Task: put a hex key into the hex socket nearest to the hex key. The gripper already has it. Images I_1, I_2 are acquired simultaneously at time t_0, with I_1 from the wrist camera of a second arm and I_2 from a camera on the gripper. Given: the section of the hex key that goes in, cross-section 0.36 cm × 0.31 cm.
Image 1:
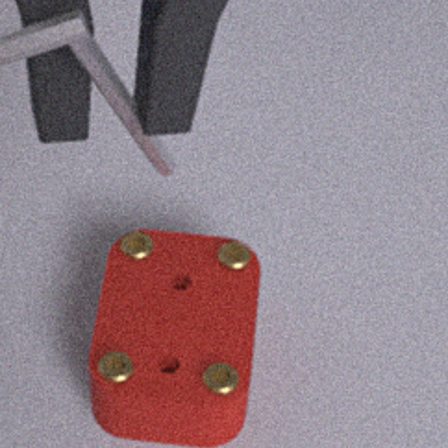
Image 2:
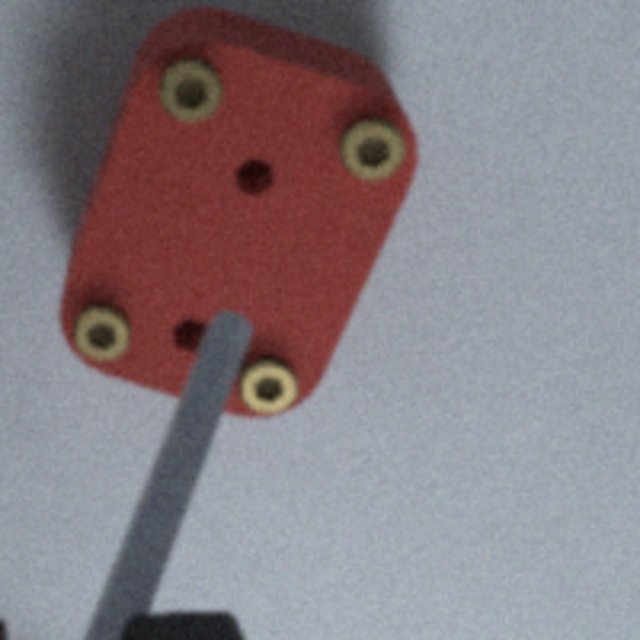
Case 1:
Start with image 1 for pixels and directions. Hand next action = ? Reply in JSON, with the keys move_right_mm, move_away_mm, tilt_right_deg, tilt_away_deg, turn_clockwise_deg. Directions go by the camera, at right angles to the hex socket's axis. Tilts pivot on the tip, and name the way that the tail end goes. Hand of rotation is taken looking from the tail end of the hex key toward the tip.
{"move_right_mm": 3.3, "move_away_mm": 1.0, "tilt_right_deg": 12, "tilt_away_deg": 26, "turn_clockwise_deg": 19}
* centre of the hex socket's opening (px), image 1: (180, 281)
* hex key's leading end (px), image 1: (166, 167)
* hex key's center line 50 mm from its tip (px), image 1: (92, 59)
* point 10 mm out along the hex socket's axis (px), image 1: (182, 249)
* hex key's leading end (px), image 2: (232, 323)
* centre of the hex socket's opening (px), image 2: (254, 177)
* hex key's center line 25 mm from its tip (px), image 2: (133, 582)
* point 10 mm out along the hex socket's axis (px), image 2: (259, 213)
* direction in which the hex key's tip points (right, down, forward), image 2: [0.37, -0.69, 0.62]
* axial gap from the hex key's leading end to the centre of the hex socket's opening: 33.7 mm
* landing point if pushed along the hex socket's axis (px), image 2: (220, 179)
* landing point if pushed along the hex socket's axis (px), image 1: (163, 285)
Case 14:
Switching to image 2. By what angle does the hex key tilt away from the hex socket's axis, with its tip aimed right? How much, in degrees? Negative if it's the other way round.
20
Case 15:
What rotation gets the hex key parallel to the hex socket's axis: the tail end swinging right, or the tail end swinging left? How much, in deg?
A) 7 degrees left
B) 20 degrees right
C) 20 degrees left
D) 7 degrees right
B
